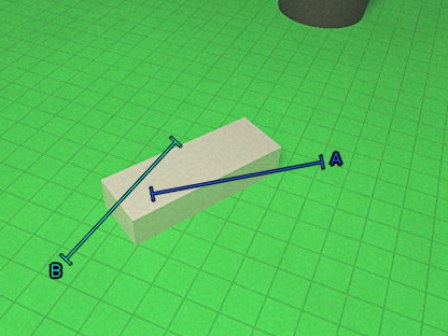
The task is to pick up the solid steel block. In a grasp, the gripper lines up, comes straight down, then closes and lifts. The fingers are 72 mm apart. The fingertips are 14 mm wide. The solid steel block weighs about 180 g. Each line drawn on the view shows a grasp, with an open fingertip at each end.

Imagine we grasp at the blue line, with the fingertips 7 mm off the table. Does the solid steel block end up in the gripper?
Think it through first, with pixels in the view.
Open fingertips: (152, 194) and (322, 162)
Way in: a finger hits the solid steel block at (135, 198).
Answer: No
